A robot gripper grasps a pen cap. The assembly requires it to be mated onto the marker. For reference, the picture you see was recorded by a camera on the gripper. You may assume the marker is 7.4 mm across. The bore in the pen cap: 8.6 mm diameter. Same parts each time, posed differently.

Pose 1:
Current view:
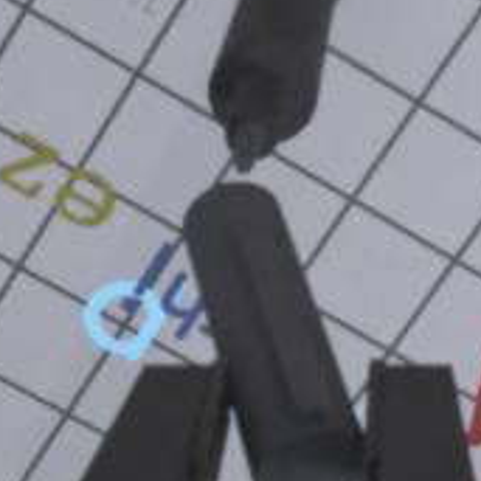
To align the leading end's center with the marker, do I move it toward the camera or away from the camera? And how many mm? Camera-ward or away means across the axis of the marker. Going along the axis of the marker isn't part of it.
toward, 1.4 mm

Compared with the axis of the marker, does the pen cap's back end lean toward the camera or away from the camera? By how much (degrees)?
away, 9 deg
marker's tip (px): (243, 165)
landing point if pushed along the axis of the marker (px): (243, 177)

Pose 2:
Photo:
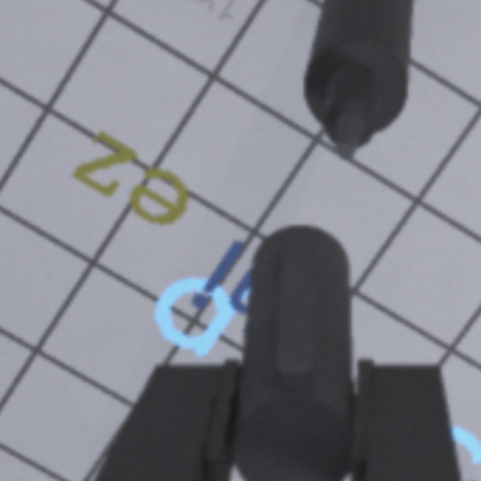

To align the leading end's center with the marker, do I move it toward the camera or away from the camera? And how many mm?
toward, 6.7 mm

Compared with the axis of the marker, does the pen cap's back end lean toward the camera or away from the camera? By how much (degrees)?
toward, 1 deg
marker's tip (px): (345, 152)
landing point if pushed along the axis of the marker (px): (314, 197)

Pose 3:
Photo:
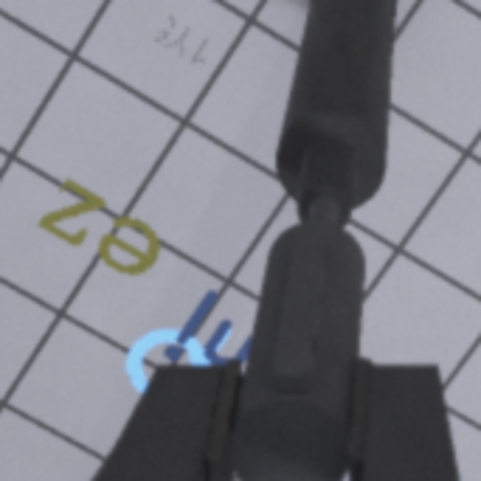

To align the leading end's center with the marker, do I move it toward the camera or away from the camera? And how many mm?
0.0 mm

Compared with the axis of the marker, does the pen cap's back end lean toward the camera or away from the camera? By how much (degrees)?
0 deg
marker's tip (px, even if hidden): (319, 243)
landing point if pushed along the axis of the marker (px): (319, 243)

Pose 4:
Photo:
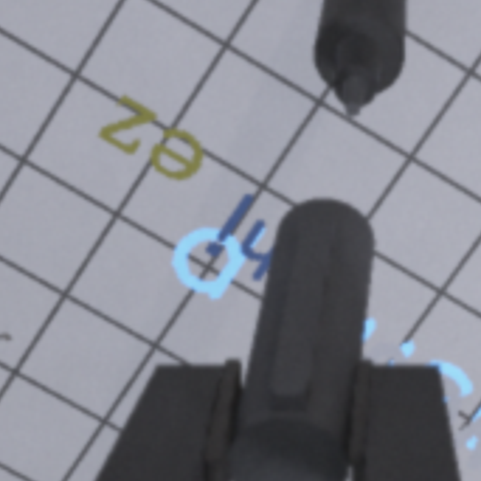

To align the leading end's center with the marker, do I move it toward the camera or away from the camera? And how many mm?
away, 4.8 mm

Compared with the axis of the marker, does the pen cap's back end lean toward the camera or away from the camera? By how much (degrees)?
away, 7 deg
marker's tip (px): (352, 109)
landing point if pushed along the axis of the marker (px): (347, 77)

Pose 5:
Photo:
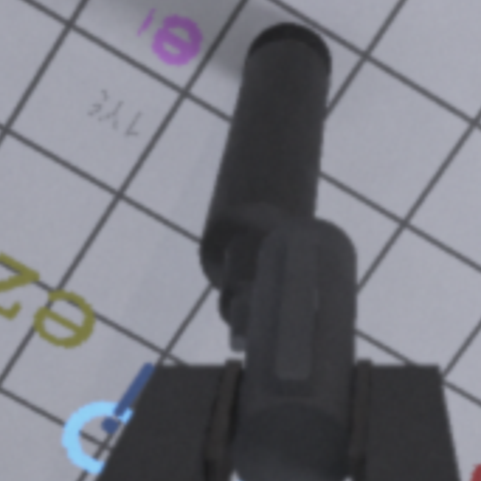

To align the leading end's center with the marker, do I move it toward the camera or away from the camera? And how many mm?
away, 11.7 mm

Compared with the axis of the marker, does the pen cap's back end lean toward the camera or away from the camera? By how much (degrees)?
away, 2 deg
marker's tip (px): (238, 344)
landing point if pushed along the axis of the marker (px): (308, 259)

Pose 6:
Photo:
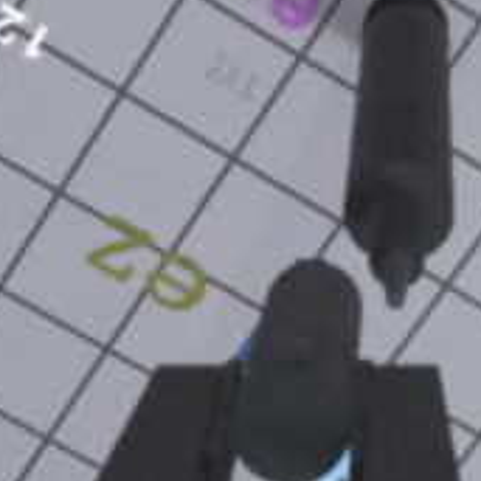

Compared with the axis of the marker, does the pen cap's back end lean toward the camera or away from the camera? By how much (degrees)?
toward, 11 deg
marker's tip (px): (395, 300)
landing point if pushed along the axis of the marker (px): (315, 298)

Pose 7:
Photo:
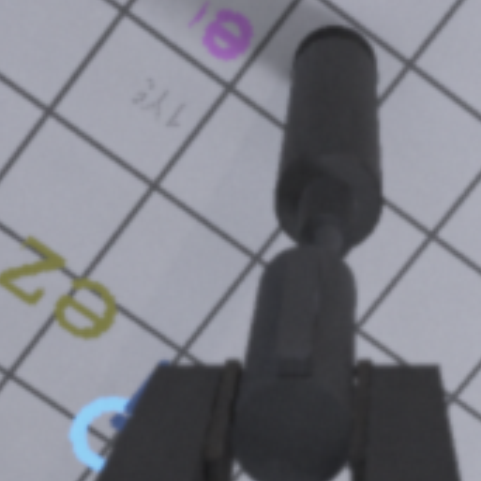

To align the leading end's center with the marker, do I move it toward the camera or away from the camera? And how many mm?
toward, 0.7 mm

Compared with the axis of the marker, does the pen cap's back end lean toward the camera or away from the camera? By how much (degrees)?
toward, 1 deg
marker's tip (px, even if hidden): (325, 266)
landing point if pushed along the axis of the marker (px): (309, 270)

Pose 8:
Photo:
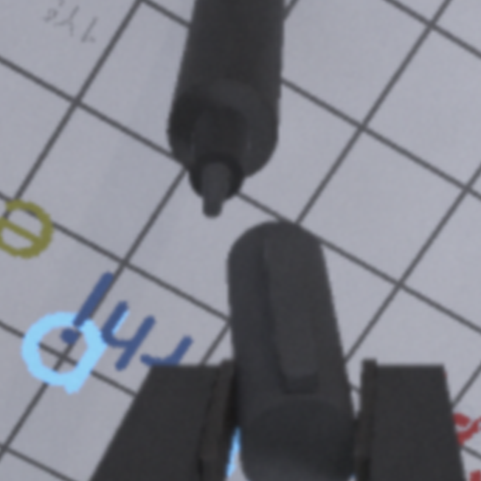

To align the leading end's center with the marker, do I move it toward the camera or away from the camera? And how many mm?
toward, 3.1 mm
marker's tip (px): (212, 209)
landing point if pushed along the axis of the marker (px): (277, 239)
